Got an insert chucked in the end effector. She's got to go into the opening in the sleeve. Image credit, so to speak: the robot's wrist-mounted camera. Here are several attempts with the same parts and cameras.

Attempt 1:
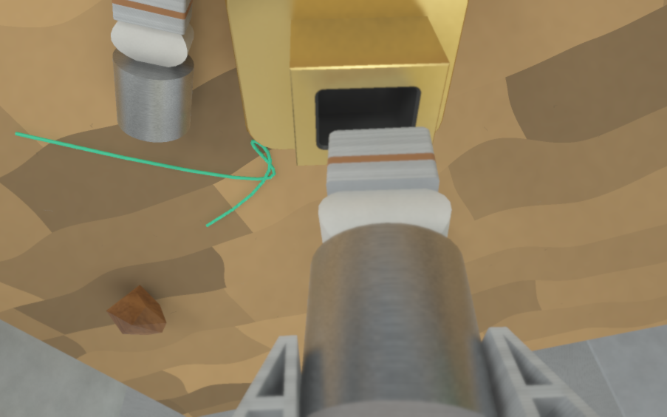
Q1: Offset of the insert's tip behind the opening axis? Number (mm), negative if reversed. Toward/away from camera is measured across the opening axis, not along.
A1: 6.9
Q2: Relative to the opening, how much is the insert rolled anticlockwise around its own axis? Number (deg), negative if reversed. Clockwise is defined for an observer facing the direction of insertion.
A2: 4.7
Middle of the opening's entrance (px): [366, 119]
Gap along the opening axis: 8.6 mm

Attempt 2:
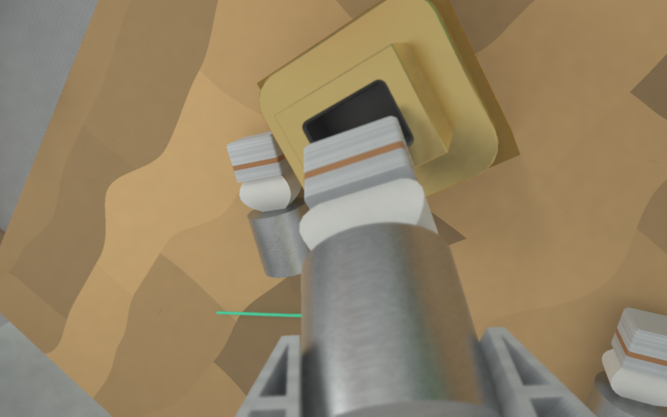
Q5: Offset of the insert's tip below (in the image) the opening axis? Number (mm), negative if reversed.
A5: 4.6
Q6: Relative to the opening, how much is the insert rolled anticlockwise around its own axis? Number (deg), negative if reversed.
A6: -12.2
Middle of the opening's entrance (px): [355, 133]
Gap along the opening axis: 7.2 mm

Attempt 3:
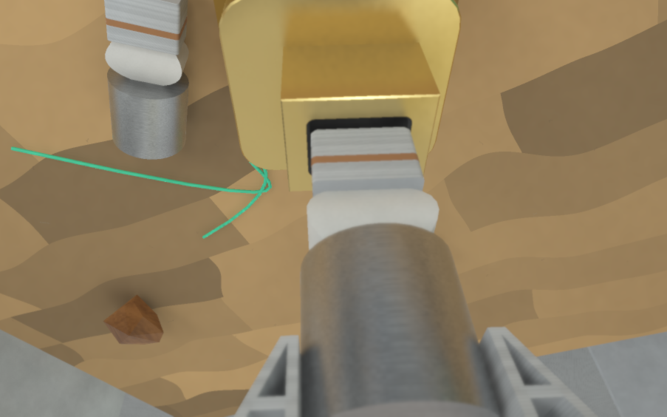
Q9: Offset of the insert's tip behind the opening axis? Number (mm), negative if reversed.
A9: 0.0
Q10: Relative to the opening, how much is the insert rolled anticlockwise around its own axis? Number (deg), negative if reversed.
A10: 0.0
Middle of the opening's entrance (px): [357, 148]
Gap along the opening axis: 2.6 mm

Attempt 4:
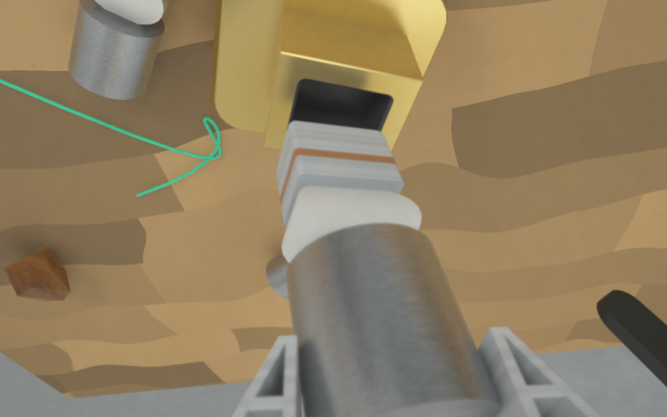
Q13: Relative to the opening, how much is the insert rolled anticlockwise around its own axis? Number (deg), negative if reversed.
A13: -1.9
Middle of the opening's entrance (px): [338, 116]
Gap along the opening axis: 17.0 mm

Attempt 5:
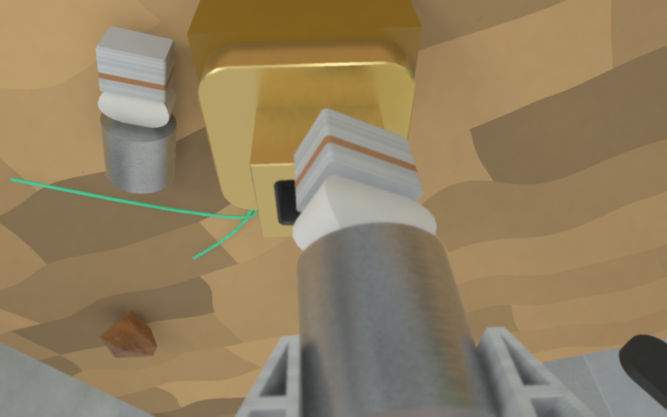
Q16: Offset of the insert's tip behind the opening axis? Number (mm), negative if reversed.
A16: -25.5
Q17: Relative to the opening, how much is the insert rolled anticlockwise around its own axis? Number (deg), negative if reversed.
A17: -28.1
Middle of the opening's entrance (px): [321, 202]
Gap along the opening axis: 2.3 mm

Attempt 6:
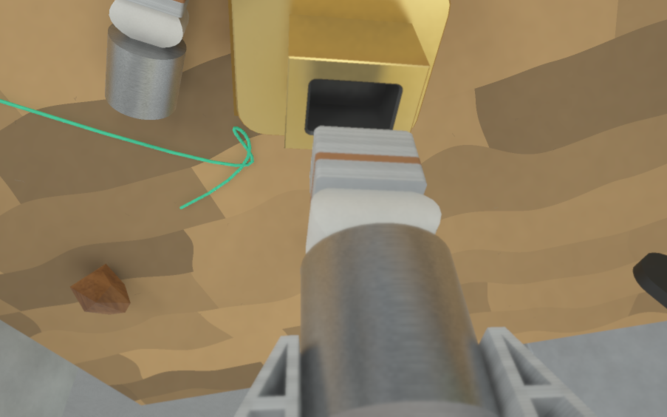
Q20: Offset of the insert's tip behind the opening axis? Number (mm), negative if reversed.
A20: 0.0
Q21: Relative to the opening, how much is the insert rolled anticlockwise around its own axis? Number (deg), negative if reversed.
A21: 0.0
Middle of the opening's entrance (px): [352, 110]
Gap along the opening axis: 22.4 mm

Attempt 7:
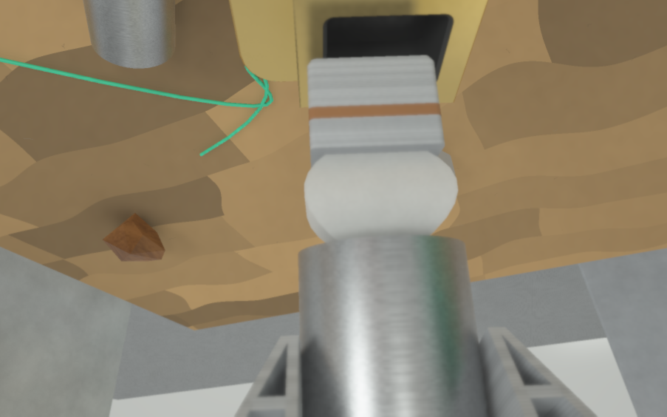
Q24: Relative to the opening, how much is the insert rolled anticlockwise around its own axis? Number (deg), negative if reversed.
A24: 0.0
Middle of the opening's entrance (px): [384, 54]
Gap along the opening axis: 8.1 mm

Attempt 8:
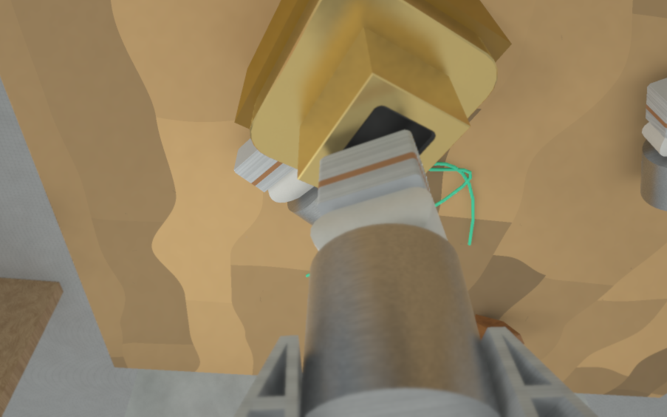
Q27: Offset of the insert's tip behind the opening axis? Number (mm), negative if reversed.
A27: 0.1
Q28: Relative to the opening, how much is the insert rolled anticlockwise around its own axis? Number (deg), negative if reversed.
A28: -36.7
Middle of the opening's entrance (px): [379, 154]
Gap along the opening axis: 5.2 mm
